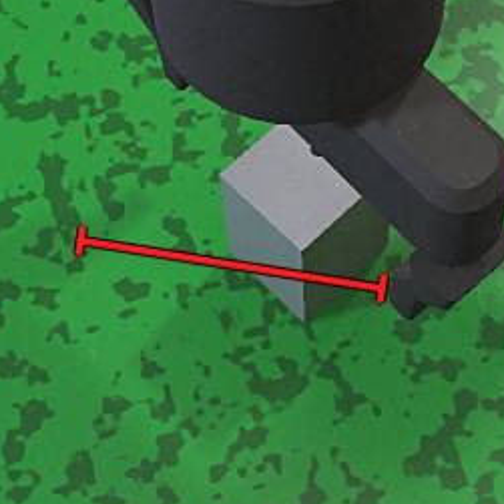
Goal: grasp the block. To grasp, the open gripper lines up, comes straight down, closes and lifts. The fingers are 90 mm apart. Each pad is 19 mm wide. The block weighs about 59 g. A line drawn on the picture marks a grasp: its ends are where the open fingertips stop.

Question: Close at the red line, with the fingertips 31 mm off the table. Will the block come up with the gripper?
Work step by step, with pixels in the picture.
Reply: Open fingertips: (80, 240) and (382, 288)
Way in: clear.
The fingers overlap it by 23 mm from their tips.
They meet a corner or a slope.
That's too steep for friction to hold.
Answer: No.
